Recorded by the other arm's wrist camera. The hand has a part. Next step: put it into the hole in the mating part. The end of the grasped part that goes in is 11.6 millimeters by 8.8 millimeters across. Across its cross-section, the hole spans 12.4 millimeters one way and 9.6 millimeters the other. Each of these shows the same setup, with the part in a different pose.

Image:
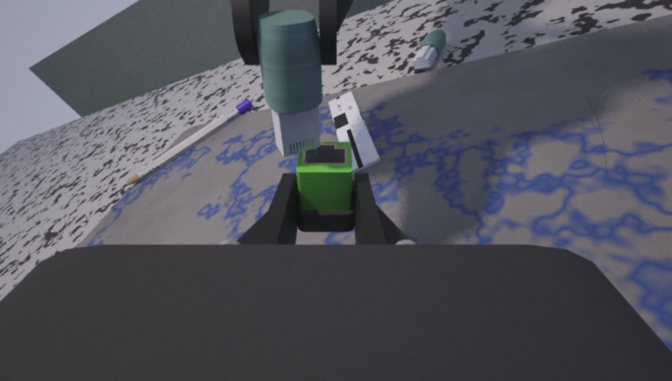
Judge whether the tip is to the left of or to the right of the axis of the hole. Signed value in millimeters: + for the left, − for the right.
8
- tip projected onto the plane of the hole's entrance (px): (299, 156)

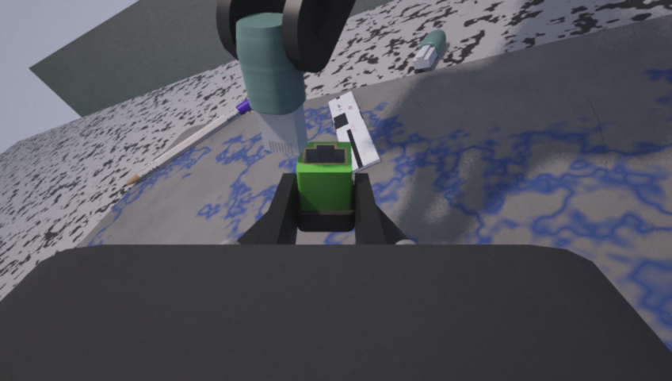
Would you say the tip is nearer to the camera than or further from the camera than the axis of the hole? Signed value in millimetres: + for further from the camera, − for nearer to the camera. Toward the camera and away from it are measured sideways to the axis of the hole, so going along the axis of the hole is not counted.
2
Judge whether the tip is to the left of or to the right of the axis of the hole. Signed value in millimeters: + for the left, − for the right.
12
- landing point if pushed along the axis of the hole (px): (287, 155)

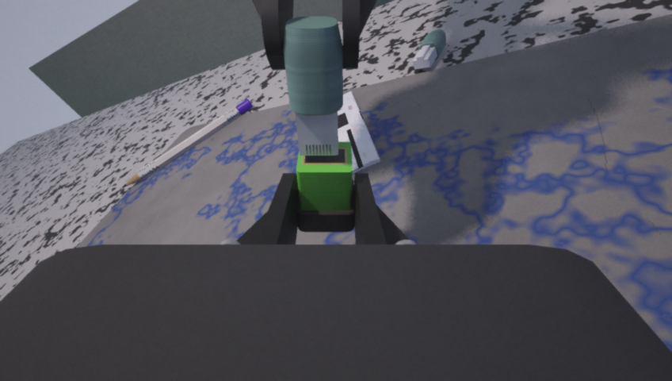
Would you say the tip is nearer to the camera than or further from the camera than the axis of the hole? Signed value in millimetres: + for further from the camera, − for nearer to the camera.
0
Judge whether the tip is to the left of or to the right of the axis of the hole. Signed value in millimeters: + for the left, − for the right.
2
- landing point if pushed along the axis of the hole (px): (319, 155)

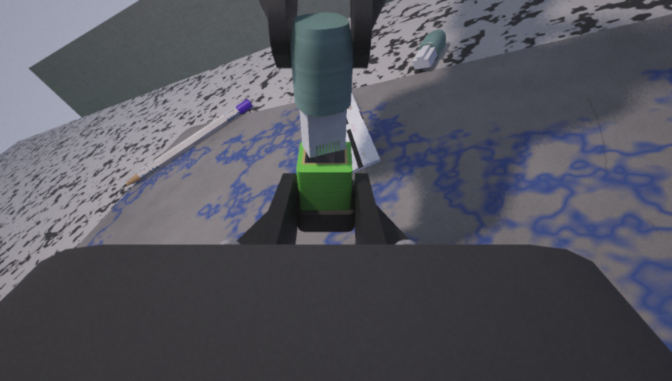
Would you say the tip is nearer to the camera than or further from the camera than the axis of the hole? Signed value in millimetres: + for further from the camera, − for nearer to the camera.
0
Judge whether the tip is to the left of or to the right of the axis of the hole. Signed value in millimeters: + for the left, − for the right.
0
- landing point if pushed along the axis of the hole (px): (324, 156)

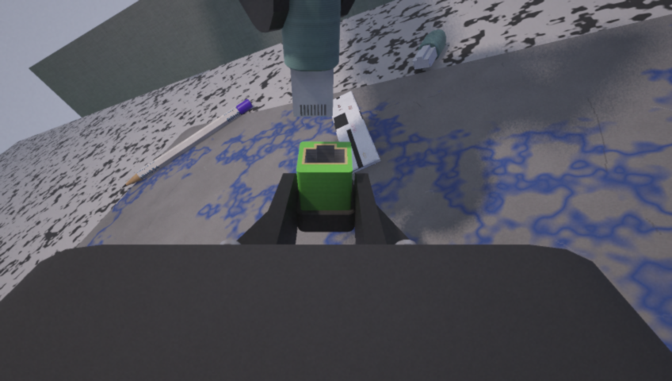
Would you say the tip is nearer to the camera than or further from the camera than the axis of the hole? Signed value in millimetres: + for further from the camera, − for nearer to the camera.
7
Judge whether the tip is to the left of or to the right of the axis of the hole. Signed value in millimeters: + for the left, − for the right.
3
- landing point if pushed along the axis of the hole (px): (314, 144)

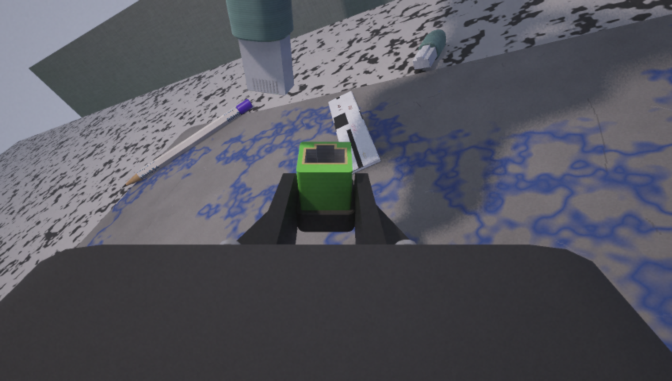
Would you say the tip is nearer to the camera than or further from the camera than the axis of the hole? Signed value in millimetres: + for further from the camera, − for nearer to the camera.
8
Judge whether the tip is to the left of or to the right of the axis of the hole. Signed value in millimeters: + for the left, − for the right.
14
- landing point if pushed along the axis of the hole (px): (279, 144)

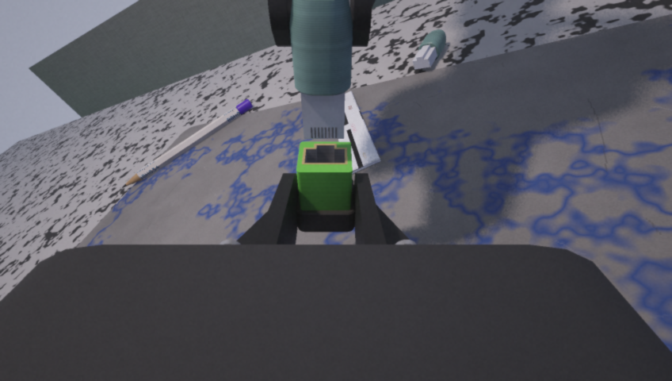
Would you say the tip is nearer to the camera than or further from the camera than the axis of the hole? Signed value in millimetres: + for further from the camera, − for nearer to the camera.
0
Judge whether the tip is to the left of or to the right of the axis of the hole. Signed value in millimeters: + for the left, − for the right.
0
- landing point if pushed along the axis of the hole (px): (325, 155)
